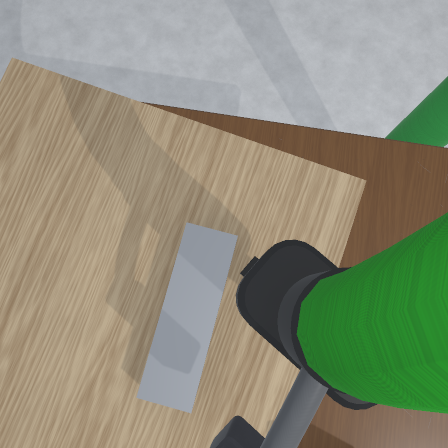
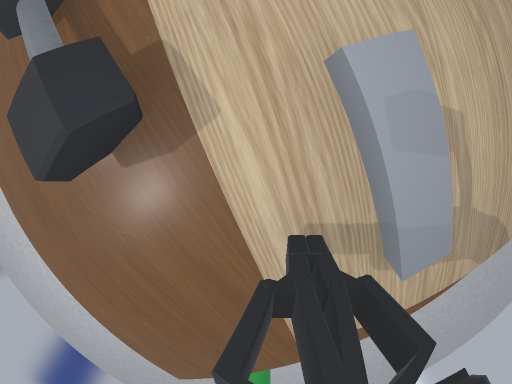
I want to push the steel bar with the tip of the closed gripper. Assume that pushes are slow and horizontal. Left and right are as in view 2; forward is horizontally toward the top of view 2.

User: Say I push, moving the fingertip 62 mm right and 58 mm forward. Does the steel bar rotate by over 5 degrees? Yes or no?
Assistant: No

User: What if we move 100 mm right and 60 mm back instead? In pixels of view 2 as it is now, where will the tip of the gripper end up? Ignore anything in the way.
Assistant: (404, 297)
